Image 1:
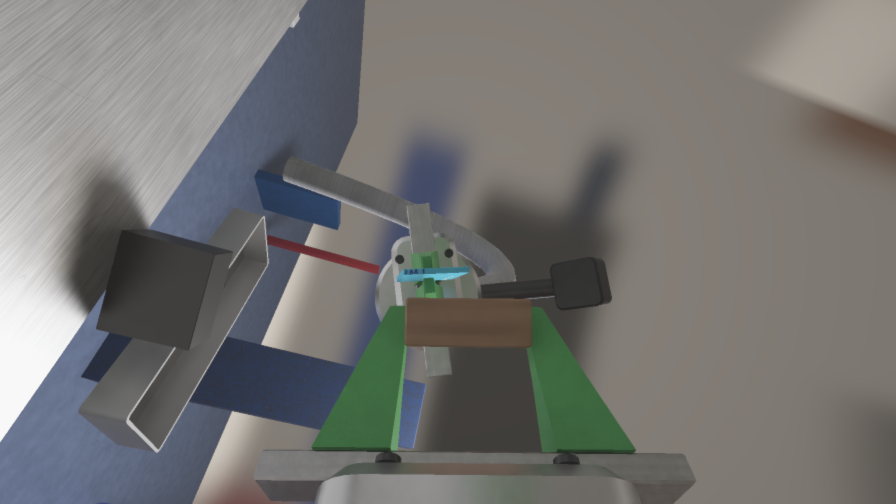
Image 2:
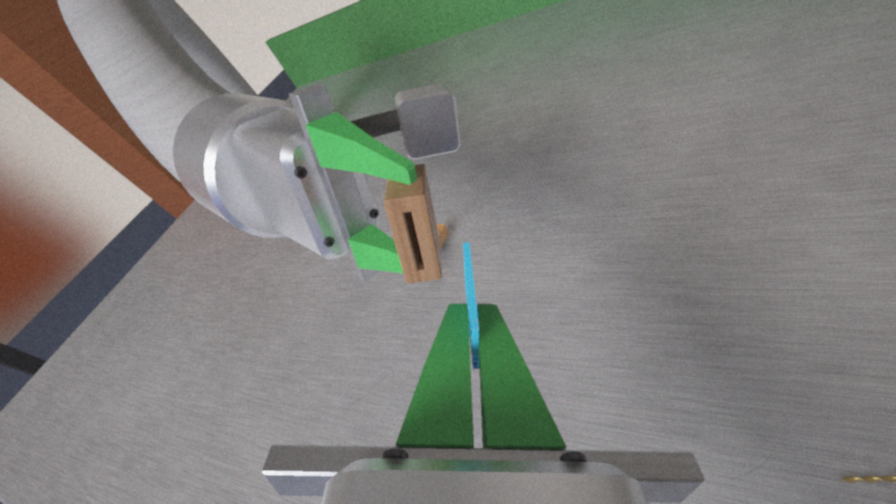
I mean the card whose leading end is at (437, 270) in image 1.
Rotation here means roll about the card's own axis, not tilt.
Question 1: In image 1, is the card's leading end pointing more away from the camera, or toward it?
Toward
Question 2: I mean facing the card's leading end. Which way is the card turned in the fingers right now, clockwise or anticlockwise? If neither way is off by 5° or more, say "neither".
neither
